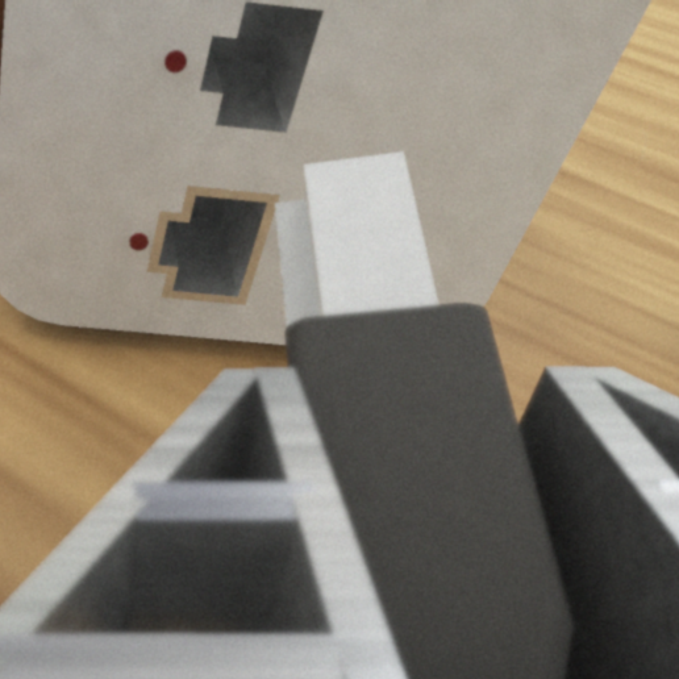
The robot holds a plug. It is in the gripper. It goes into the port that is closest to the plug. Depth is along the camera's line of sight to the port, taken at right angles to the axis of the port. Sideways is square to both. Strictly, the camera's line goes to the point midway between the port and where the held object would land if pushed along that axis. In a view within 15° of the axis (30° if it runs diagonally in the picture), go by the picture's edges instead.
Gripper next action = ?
Swing the plug's tail end 8° right and 7° toward the camera, pivoting on its tip. Twist it 20° clockwise, as seen from its tail end. Move the plug 2.3 mm left and 2.2 mm toward the camera. Then guide it straight in.
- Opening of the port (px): (267, 70)
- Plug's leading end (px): (352, 216)
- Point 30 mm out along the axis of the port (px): (336, 271)
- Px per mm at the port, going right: 11.5
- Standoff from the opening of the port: 22.0 mm
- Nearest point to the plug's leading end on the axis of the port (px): (313, 205)
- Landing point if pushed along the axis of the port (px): (298, 80)
